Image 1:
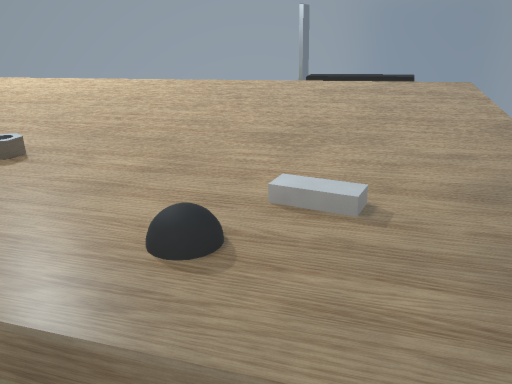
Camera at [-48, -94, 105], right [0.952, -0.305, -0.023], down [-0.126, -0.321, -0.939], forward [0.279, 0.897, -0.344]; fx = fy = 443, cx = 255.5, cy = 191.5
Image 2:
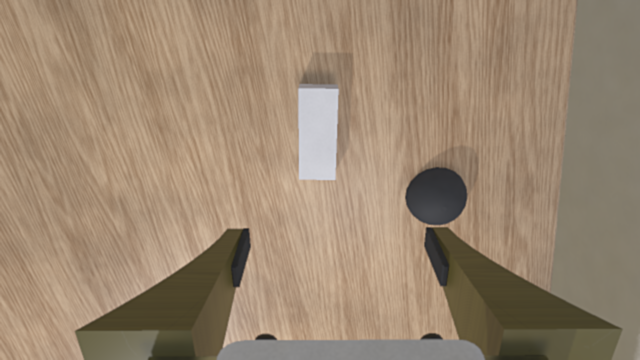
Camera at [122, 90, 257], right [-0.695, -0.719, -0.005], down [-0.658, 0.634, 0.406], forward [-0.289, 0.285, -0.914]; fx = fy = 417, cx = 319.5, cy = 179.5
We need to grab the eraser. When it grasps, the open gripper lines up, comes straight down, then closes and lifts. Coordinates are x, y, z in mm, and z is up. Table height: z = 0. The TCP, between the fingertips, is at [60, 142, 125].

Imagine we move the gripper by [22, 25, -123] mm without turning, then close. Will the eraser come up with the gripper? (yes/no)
no

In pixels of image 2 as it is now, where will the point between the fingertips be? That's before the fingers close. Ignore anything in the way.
[278, 136]

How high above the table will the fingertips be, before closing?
2 mm
